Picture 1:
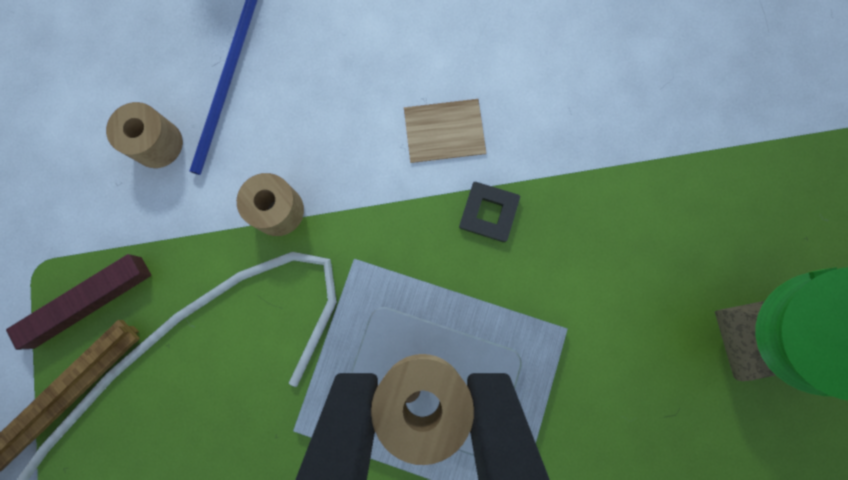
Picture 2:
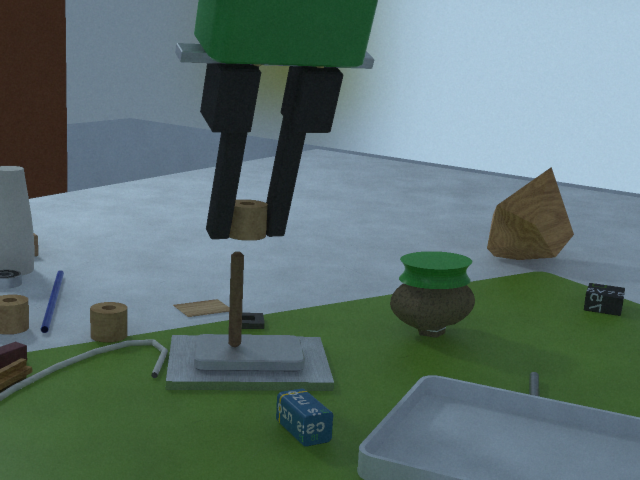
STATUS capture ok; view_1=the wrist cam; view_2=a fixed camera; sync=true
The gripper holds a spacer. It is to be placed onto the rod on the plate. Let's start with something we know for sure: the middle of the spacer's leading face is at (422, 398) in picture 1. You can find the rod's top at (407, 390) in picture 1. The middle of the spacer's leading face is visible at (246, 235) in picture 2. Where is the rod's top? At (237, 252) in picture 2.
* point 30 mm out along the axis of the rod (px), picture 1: (401, 407)
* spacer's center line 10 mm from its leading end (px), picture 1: (422, 404)
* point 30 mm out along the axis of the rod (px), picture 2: (239, 201)
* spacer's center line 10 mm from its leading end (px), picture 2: (246, 218)
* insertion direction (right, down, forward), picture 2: [-0.05, 0.97, 0.24]
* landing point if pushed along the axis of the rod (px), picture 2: (245, 252)
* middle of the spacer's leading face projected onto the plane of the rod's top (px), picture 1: (422, 393)
